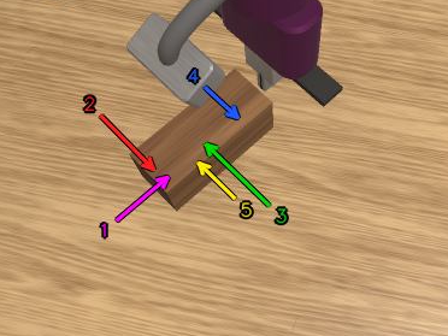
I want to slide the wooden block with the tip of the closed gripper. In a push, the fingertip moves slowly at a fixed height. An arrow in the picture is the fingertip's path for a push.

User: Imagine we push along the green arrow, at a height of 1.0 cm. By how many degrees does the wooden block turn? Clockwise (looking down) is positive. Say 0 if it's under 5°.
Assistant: 0
